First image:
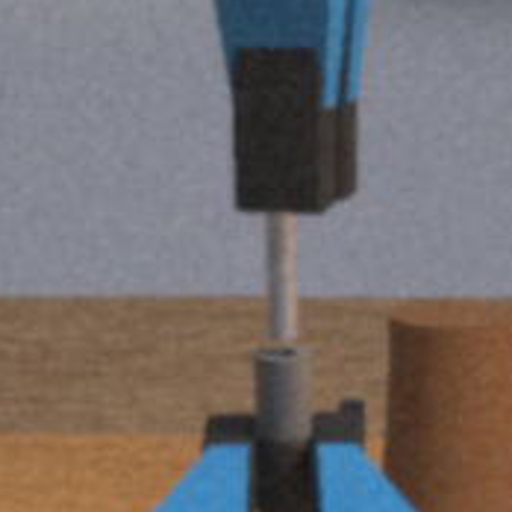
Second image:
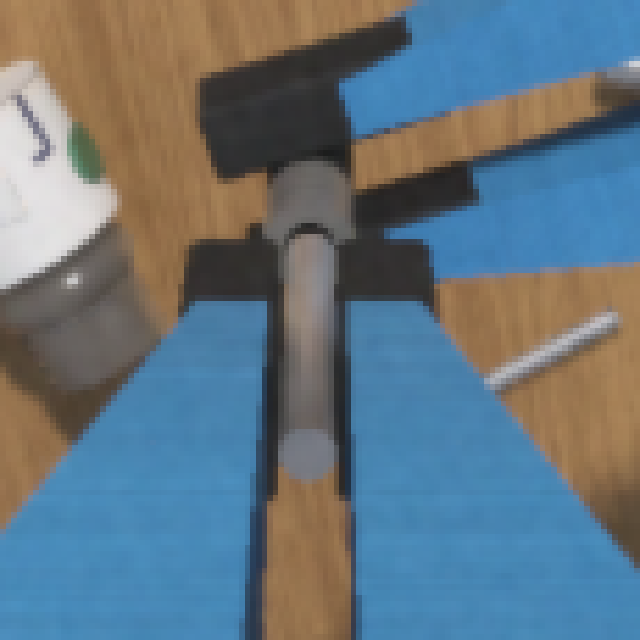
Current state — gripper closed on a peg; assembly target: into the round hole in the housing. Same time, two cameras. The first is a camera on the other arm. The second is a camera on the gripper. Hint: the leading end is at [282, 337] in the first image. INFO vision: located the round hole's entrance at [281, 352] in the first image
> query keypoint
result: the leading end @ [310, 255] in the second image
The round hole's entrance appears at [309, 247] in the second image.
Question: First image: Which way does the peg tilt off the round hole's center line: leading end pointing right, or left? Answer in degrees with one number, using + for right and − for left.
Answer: 0

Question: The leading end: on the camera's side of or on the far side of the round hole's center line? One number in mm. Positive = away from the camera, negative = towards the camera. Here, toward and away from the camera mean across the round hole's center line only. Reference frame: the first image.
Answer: -0.1

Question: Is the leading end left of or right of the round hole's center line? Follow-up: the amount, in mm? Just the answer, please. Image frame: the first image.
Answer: right, 0.1 mm
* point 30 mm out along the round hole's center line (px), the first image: [278, 135]
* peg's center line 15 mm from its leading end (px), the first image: [280, 230]
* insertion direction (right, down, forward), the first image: [0.02, 0.96, 0.29]
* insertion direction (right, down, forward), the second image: [0.03, -0.34, 0.94]
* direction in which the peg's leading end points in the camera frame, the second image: [0.03, -0.34, 0.94]
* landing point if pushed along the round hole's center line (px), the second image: [310, 245]
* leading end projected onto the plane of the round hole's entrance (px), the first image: [282, 352]
